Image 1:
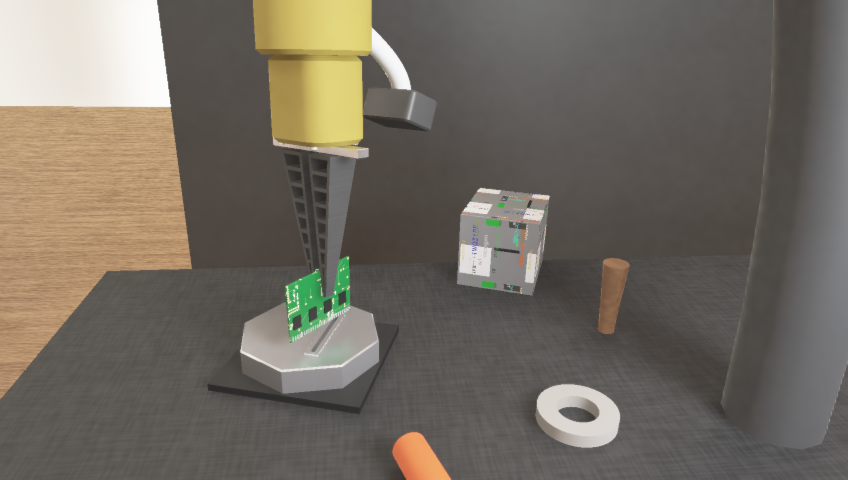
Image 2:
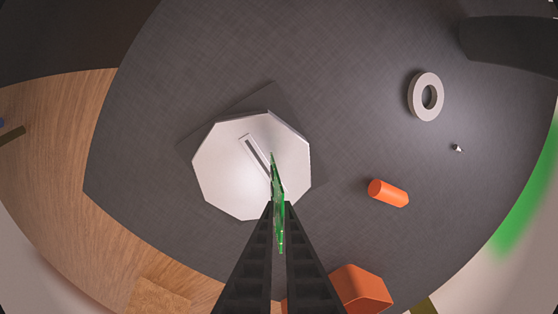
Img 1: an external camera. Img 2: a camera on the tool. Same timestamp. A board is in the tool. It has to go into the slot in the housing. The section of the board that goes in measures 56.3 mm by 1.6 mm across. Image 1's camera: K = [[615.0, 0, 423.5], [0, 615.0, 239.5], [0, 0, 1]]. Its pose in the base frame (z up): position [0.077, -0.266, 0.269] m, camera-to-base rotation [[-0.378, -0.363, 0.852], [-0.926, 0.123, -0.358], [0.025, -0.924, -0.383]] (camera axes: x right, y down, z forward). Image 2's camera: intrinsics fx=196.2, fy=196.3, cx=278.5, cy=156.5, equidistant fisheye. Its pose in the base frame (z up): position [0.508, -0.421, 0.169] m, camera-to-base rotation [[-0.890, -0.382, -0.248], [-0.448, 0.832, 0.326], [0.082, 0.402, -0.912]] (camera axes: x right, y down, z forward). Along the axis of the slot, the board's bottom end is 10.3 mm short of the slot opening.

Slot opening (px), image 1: (326, 331)
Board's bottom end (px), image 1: (321, 325)
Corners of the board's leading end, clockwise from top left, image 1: (290, 341), (348, 309), (349, 310), (291, 342)
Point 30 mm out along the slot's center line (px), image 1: (325, 295)
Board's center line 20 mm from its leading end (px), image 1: (319, 303)
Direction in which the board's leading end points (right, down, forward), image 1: [-0.04, 0.87, 0.49]
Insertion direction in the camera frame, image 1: [-0.03, 0.92, 0.38]
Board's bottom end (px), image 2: (271, 183)
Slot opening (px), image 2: (265, 168)
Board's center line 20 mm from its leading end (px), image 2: (275, 200)
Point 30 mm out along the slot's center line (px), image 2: (266, 188)
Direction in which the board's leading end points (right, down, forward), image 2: [-0.17, -0.47, 0.87]
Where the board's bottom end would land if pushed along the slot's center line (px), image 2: (270, 177)
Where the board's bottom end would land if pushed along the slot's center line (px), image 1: (321, 337)
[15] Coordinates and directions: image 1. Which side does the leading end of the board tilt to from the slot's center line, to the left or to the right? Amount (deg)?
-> 0 degrees
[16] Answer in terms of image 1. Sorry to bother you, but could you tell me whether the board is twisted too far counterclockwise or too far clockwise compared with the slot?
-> Clockwise
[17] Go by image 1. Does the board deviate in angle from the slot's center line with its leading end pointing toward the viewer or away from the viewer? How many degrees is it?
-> Away, 7 degrees
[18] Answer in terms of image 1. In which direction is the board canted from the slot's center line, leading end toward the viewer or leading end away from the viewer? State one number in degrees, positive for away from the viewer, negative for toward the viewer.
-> +7
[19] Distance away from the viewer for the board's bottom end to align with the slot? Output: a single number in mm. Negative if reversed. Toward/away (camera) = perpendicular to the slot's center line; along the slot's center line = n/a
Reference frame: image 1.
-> +8.6
